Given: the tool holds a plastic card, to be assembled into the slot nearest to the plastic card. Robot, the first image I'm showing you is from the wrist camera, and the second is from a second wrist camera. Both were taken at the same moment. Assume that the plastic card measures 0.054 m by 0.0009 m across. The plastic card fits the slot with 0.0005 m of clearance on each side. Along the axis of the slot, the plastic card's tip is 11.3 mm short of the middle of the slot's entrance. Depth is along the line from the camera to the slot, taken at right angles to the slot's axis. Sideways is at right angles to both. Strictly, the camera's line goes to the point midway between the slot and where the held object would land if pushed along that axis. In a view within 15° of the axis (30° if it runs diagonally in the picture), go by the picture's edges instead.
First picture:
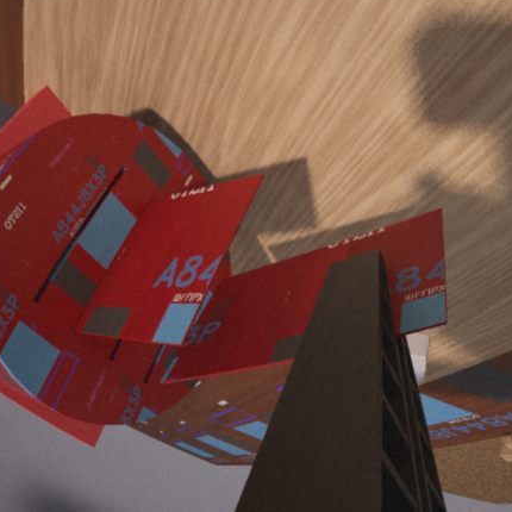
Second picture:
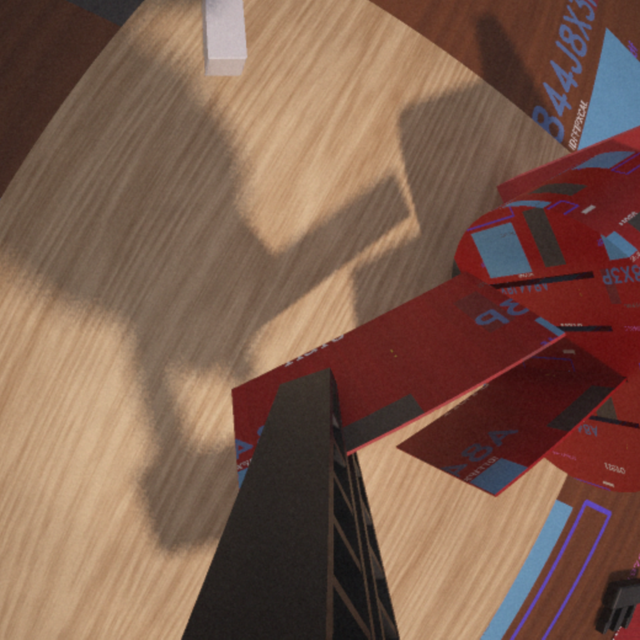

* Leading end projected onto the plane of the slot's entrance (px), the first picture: x=173, y=325

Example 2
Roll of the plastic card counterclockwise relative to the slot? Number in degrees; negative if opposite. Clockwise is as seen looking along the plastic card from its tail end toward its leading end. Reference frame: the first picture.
-17

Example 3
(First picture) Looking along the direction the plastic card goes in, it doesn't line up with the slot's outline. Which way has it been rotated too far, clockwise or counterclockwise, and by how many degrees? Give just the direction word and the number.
clockwise 17

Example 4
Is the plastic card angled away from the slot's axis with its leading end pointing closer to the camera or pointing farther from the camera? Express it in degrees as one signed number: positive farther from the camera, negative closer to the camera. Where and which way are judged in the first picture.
-8

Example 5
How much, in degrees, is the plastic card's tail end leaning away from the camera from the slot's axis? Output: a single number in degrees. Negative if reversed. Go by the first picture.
8
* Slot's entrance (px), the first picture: x=176, y=315
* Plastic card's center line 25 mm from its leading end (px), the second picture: x=434, y=338
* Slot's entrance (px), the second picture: x=527, y=282
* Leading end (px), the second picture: x=509, y=297

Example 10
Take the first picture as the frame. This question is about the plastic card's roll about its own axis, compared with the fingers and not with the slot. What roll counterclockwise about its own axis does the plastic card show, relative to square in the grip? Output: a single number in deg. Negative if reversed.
0
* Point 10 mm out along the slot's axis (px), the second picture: x=505, y=297

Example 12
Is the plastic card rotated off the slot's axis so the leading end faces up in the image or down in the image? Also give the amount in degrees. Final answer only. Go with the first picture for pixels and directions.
12 degrees down

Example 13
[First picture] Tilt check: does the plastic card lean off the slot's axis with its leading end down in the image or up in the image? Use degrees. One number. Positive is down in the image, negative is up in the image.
12

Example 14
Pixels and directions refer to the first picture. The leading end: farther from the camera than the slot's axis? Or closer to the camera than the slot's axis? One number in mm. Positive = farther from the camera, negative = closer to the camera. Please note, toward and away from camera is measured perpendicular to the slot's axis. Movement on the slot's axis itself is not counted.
-1.6
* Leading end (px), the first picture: x=194, y=326
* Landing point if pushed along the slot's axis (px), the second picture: x=534, y=280
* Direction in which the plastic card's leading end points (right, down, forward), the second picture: [0.89, -0.45, -0.01]
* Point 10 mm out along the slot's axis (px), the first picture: x=195, y=316
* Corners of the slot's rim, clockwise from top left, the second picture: x=476, y=286, x=591, y=271, x=593, y=277, x=478, y=291

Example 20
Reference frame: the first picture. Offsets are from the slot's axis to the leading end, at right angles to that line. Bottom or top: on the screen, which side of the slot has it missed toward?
bottom

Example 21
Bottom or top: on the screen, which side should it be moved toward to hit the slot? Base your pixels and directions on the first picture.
top
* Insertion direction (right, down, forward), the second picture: [0.86, -0.45, 0.24]
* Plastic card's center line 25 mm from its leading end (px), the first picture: x=254, y=311

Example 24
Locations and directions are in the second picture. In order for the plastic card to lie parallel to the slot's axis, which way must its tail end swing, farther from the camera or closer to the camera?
Closer

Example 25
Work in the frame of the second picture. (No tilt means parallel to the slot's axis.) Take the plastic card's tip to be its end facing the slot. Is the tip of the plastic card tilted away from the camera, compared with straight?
No
